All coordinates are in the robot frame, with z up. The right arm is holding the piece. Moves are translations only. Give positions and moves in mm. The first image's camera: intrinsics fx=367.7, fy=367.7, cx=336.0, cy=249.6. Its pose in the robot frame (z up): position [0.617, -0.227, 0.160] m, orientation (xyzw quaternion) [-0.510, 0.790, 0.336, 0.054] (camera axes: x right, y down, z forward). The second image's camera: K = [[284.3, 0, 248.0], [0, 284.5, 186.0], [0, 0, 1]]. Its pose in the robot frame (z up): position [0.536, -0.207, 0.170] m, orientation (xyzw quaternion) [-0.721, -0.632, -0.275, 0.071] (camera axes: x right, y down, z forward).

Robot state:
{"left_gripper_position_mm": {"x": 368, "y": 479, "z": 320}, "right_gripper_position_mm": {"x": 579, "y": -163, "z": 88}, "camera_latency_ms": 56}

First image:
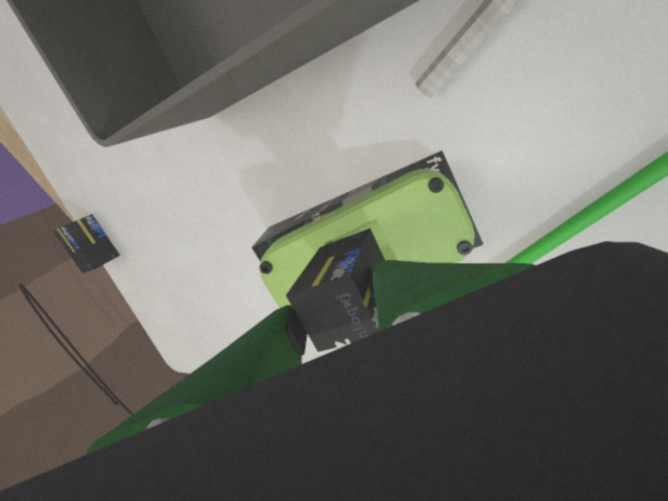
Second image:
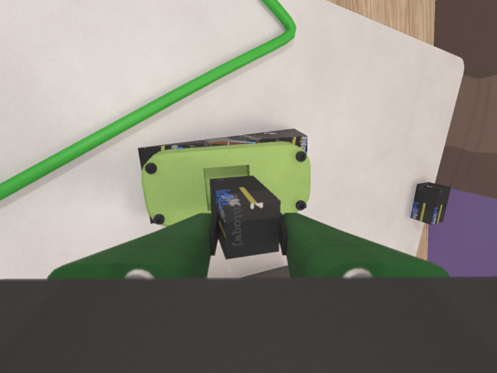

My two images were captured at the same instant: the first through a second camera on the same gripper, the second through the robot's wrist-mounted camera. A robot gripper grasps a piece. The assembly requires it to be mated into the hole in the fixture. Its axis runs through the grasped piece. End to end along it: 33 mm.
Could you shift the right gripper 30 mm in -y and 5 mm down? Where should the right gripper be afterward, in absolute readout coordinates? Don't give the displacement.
{"x": 579, "y": -193, "z": 83}
